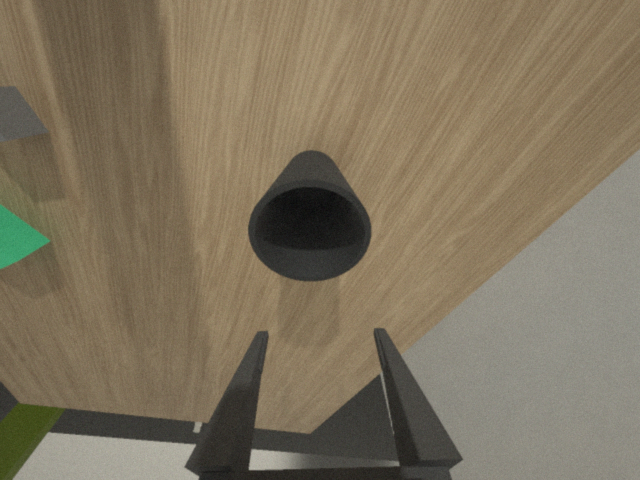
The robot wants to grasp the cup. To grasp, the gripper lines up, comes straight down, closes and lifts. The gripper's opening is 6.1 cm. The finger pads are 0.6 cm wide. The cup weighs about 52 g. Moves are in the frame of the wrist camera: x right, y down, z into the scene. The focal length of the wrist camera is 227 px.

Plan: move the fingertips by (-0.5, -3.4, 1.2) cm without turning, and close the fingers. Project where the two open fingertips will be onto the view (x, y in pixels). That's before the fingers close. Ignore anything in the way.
(265, 272) and (362, 269)

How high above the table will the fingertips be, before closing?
8.3 cm

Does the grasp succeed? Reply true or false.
false
